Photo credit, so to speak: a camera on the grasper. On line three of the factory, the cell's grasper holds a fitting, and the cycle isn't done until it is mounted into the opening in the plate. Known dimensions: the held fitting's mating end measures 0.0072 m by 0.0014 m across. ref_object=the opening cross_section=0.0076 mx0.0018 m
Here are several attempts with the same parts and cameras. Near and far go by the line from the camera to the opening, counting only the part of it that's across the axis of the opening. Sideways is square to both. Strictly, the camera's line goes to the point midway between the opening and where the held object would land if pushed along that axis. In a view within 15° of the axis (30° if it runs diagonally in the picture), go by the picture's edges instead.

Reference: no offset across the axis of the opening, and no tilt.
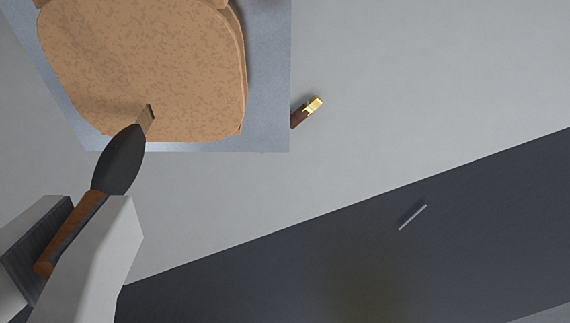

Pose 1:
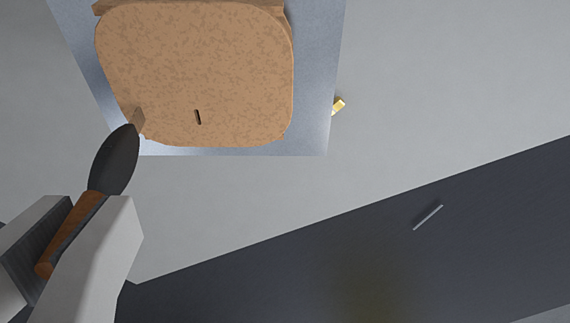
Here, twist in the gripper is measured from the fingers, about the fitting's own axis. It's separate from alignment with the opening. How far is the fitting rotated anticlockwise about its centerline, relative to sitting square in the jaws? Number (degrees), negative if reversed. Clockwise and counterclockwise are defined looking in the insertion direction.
0

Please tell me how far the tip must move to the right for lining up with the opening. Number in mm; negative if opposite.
18.8

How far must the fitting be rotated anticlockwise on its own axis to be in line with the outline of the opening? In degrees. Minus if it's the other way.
0

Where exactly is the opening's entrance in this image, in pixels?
(197, 117)

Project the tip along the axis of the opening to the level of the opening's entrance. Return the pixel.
(142, 112)

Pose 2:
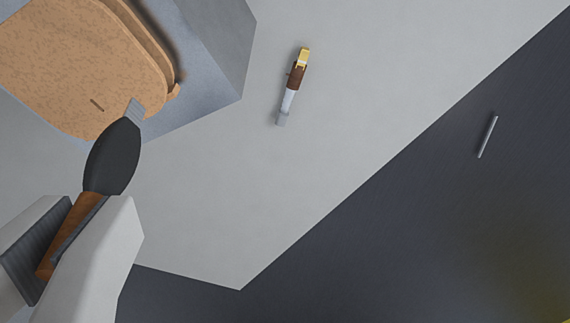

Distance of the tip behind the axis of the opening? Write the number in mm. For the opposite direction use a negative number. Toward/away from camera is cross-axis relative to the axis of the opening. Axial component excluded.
-32.2

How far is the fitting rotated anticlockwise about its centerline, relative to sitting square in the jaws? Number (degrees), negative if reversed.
22

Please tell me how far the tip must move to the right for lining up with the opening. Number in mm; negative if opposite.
-11.8

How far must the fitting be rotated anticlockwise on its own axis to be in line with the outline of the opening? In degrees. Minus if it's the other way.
4

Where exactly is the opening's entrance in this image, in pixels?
(97, 105)

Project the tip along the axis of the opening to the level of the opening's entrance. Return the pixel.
(156, 76)

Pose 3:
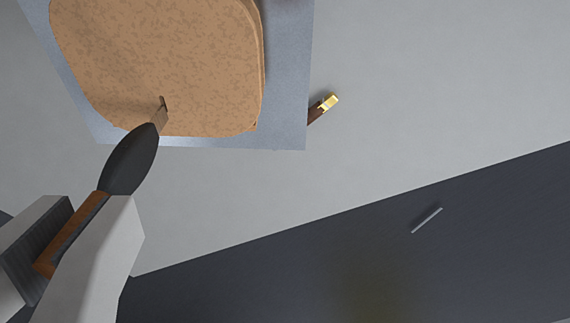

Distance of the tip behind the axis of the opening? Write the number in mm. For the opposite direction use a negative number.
2.9

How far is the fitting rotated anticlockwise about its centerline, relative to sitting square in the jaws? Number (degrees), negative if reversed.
0

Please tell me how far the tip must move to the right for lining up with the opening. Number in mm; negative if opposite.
-1.8

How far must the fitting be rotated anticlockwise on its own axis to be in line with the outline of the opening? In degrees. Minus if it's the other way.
0

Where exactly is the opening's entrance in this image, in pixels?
(163, 104)

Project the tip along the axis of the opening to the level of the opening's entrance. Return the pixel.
(165, 111)

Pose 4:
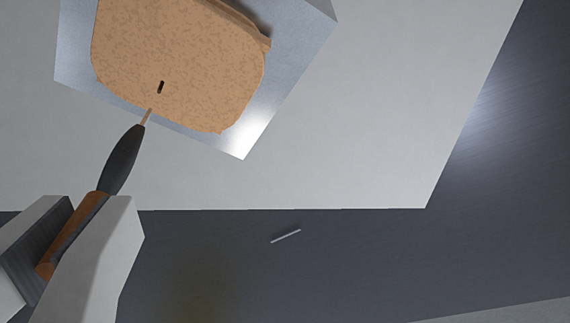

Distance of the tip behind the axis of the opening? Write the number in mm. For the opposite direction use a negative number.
-2.6

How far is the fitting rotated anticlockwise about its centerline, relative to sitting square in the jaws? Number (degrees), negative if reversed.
-30

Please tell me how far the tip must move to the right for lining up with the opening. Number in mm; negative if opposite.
-1.3

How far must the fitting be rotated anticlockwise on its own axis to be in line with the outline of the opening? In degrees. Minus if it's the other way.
-1

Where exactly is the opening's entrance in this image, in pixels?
(160, 87)

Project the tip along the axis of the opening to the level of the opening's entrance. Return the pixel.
(165, 84)

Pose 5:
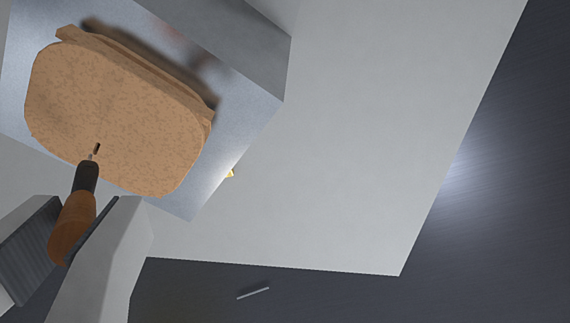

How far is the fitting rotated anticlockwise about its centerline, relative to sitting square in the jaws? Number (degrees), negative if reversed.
-21

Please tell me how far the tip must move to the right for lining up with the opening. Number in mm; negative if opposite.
-1.4

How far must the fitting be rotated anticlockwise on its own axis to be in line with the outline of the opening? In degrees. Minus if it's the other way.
-10

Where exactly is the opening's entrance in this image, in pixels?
(96, 148)

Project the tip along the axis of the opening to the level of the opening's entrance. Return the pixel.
(99, 150)

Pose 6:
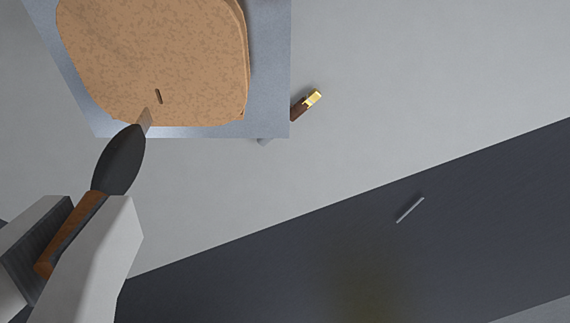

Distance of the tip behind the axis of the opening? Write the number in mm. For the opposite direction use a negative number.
0.1

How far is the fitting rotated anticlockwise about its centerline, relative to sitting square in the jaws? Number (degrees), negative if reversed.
0

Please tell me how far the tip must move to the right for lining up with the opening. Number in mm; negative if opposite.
0.0

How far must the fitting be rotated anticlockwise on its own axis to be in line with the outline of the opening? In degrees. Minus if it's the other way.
0

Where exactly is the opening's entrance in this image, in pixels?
(159, 96)

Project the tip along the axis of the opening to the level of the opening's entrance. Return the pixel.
(158, 96)

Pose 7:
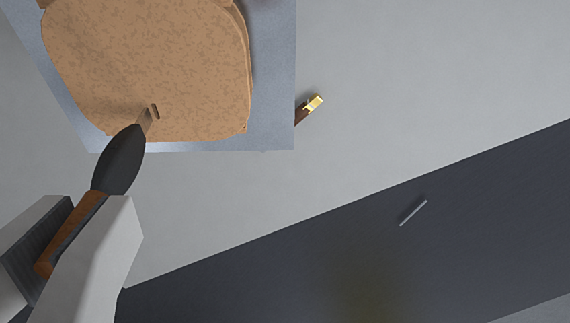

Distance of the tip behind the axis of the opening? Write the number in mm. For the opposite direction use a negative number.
1.8

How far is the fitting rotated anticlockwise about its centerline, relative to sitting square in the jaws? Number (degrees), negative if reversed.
0

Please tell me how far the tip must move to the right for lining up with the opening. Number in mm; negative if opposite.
1.7

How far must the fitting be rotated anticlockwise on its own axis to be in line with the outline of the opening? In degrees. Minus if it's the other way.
0

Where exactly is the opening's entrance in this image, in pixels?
(155, 111)

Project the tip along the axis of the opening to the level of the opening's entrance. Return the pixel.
(149, 112)
